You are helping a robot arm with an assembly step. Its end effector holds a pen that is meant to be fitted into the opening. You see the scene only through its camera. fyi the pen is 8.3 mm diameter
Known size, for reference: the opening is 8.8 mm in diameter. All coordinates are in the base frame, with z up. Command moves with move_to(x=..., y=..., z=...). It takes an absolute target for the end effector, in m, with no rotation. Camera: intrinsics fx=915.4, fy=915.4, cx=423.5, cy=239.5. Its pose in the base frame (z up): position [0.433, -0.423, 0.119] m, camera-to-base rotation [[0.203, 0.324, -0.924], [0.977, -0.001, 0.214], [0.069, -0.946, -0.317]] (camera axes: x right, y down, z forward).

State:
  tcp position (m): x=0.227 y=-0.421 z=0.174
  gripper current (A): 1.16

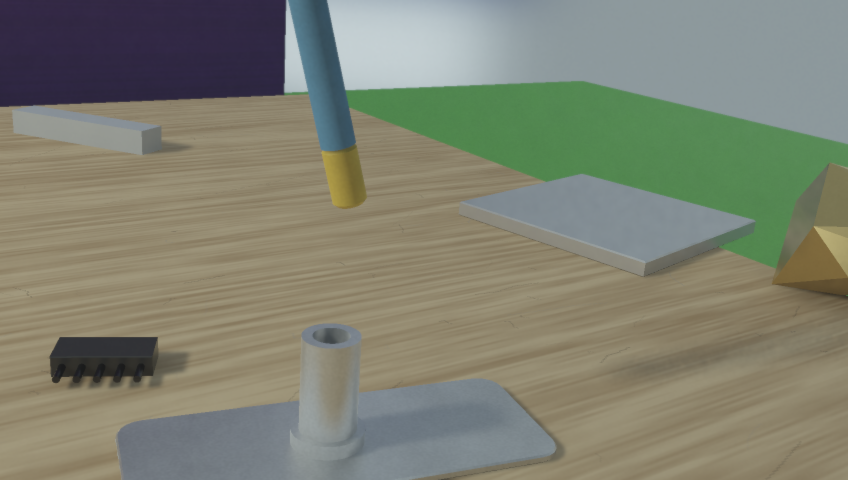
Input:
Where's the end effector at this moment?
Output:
x=0.227 y=-0.421 z=0.174

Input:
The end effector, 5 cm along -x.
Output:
move_to(x=0.177, y=-0.421, z=0.174)

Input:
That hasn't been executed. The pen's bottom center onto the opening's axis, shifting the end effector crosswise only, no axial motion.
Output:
move_to(x=0.241, y=-0.426, z=0.174)
